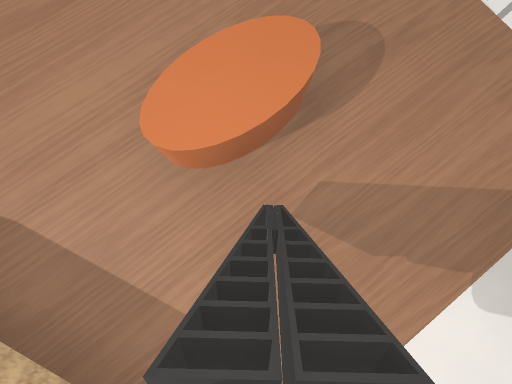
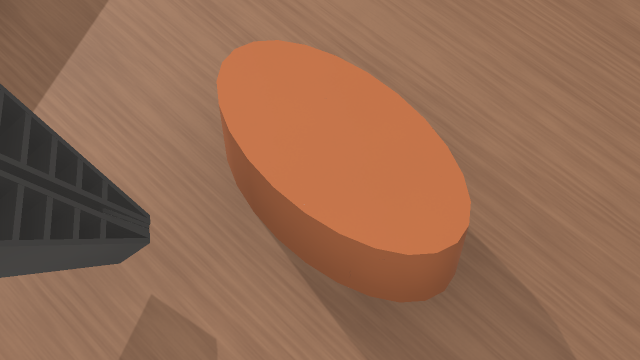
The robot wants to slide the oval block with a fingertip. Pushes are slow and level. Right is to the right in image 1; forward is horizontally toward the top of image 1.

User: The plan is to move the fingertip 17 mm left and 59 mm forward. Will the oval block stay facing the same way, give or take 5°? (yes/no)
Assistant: yes

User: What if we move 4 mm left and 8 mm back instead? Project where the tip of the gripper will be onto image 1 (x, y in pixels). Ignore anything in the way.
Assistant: (265, 231)

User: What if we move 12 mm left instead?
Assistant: (251, 217)
